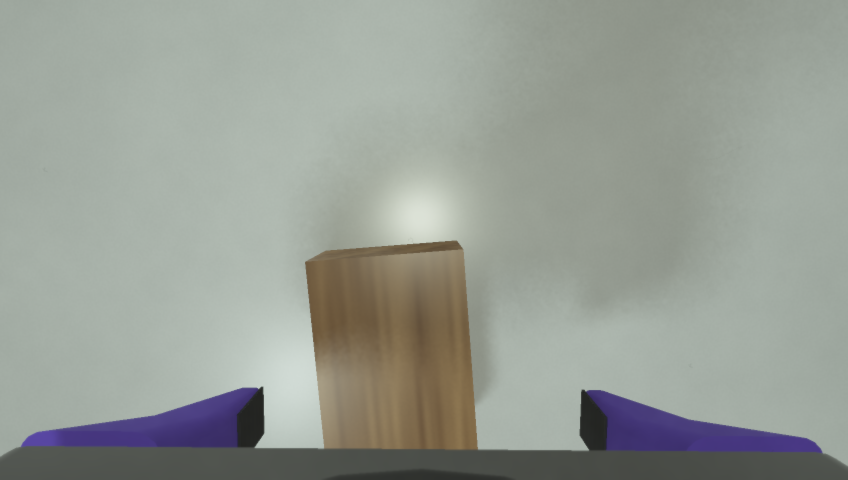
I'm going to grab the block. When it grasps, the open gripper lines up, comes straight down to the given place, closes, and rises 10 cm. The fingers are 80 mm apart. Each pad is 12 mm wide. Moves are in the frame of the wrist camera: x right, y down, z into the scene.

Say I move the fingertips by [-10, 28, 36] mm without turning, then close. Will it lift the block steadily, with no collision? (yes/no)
no

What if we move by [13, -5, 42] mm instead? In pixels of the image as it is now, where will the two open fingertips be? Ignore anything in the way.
[342, 352] and [576, 354]

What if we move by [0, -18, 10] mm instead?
[276, 332] and [568, 334]

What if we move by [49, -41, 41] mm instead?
[449, 246] and [684, 248]

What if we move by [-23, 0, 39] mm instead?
[236, 367] and [474, 369]

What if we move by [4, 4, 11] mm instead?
[294, 408] and [582, 410]

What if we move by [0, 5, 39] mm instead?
[303, 381] and [541, 383]

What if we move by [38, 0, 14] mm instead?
[415, 392] and [698, 394]
